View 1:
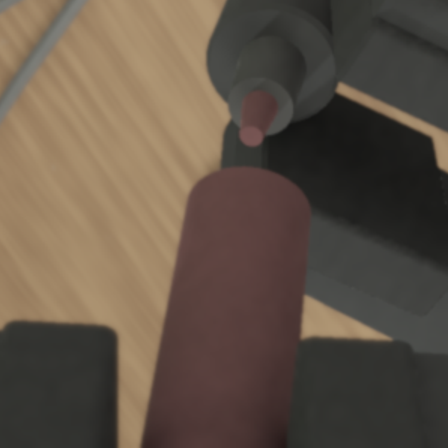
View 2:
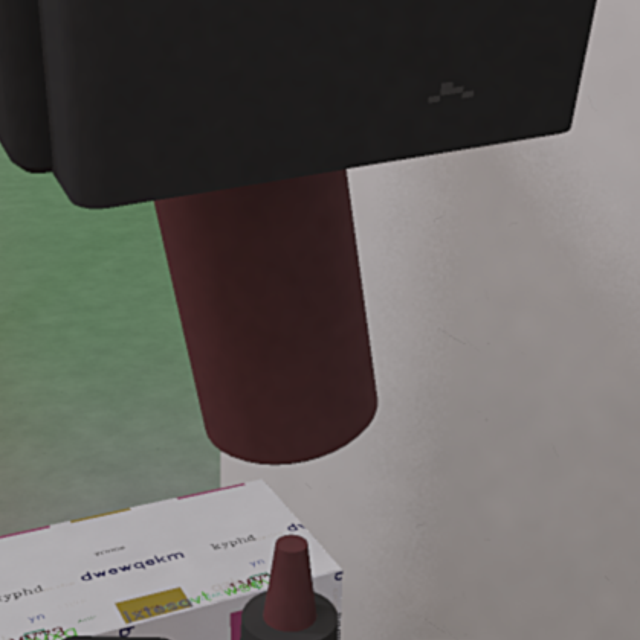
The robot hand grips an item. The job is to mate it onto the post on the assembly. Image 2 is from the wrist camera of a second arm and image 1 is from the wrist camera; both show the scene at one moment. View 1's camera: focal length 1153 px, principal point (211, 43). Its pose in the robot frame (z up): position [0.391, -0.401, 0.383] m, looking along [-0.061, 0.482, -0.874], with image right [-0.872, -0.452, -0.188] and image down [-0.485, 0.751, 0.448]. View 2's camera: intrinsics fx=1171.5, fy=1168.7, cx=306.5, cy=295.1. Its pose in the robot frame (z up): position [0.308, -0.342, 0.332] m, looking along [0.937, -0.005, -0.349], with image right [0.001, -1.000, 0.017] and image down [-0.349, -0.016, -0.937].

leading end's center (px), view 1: (248, 208)
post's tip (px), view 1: (251, 136)
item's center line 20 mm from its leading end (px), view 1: (222, 402)
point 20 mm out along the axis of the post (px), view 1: (213, 261)
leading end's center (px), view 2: (291, 413)
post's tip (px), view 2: (291, 543)
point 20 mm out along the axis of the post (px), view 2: (298, 266)
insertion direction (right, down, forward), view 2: [-0.03, 0.94, 0.35]
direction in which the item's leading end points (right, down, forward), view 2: [0.14, 0.86, 0.48]
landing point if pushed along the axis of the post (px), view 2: (288, 557)
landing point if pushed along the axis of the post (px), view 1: (265, 146)
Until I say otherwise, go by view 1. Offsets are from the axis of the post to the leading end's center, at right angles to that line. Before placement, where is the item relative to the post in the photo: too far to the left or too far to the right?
It's too far to the right.
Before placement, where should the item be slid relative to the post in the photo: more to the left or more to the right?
It should be slid more to the left.
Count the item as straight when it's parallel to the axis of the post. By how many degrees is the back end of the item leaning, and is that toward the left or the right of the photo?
6°, toward the right.
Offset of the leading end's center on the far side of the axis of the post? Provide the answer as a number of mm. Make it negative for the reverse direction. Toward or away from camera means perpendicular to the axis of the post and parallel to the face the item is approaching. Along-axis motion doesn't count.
0.6
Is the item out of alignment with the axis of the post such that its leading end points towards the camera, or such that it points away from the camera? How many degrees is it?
towards, 11°
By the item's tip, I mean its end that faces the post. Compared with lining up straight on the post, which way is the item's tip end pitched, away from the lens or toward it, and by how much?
Toward the lens, 11°
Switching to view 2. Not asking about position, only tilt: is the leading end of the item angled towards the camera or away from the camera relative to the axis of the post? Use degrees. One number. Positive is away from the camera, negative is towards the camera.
9
